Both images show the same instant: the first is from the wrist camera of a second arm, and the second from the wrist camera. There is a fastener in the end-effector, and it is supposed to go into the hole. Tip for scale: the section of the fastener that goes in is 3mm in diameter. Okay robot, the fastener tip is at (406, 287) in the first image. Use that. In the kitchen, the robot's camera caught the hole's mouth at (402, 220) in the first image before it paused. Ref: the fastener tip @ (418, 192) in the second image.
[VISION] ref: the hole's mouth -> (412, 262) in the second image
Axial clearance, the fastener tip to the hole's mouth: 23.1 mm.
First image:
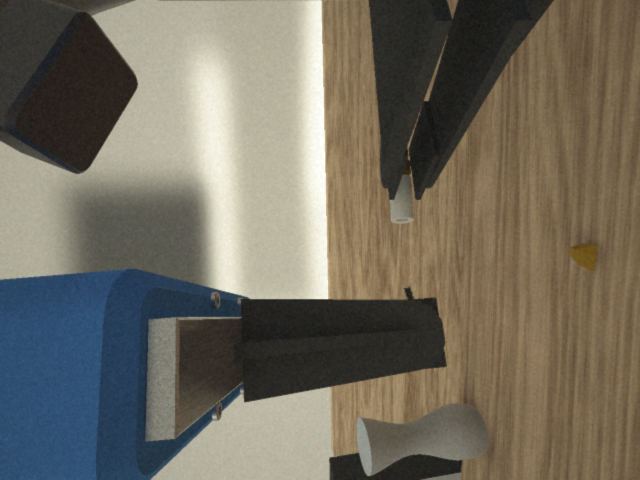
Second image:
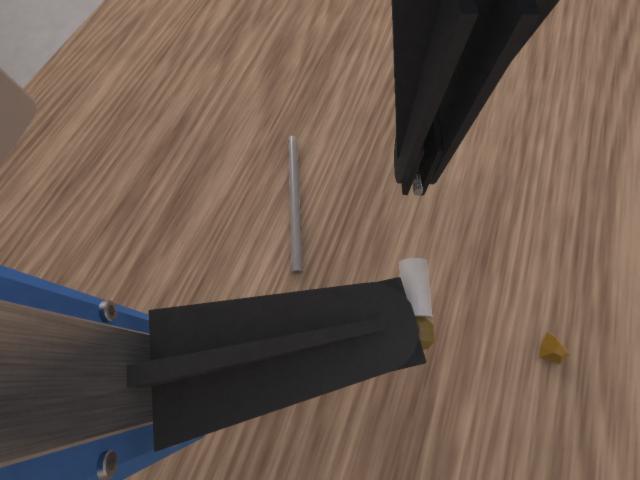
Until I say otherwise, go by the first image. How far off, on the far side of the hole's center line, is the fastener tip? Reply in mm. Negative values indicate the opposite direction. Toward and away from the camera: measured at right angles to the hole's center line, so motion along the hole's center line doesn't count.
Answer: +3.8
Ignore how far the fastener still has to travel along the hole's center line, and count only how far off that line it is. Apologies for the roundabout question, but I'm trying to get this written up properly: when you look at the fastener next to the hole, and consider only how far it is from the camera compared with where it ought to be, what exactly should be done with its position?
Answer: Move it closer to the camera
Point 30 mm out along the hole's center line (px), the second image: (405, 171)
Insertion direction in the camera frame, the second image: [-0.02, 0.93, -0.37]
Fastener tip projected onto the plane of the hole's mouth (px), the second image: (424, 263)
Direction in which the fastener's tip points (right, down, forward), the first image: [-0.27, -0.95, 0.19]
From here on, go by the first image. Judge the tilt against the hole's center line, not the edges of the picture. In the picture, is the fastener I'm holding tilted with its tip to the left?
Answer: Yes
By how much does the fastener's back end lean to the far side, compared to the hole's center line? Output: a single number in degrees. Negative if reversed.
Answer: +6.5
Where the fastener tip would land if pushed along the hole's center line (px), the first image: (403, 223)
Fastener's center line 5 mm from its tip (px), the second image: (416, 181)
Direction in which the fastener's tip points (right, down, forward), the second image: [-0.07, 0.80, -0.60]
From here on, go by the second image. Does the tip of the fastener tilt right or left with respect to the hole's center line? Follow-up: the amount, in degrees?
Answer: Right, 1.3°
